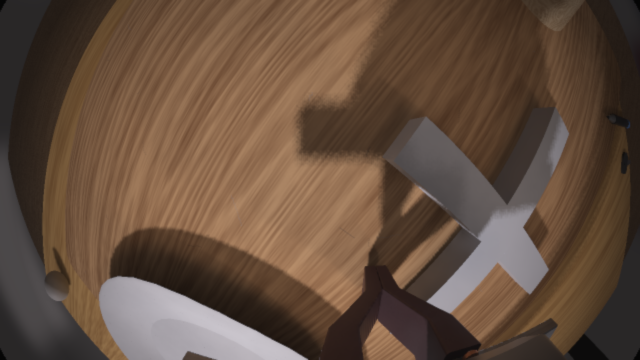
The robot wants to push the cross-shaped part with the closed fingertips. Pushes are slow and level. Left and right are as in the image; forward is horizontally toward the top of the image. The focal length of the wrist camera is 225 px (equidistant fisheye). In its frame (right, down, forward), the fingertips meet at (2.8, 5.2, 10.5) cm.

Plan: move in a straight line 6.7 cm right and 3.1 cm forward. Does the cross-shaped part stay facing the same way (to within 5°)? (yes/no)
yes
